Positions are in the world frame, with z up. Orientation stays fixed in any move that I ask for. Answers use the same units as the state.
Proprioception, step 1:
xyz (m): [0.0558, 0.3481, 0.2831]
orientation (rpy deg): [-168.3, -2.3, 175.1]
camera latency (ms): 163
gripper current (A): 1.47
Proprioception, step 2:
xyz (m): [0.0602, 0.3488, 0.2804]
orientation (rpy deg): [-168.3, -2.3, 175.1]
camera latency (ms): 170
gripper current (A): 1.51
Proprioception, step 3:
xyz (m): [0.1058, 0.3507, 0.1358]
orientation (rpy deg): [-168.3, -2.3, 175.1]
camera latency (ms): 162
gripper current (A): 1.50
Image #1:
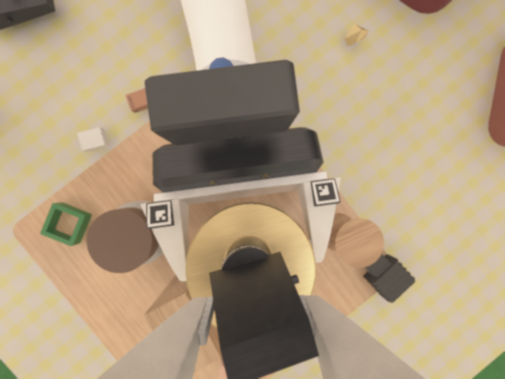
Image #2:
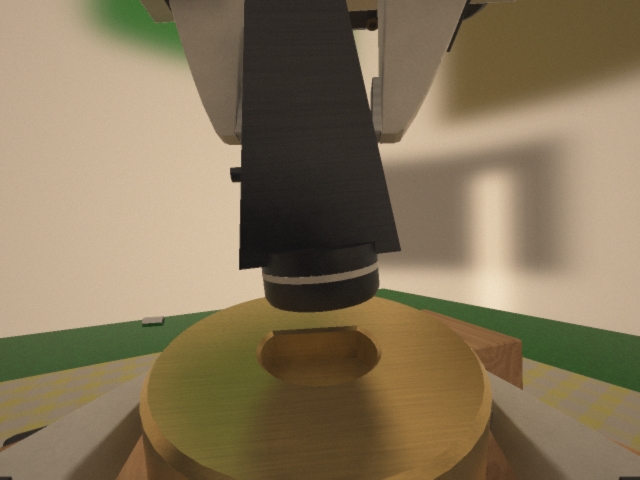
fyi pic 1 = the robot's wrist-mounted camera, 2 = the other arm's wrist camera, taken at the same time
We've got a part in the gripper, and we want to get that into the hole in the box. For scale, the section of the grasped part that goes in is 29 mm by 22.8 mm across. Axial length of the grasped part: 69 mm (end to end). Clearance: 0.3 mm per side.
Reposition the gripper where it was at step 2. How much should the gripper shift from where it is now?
[-0.0456, -0.0019, 0.1446]
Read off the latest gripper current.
1.50 A
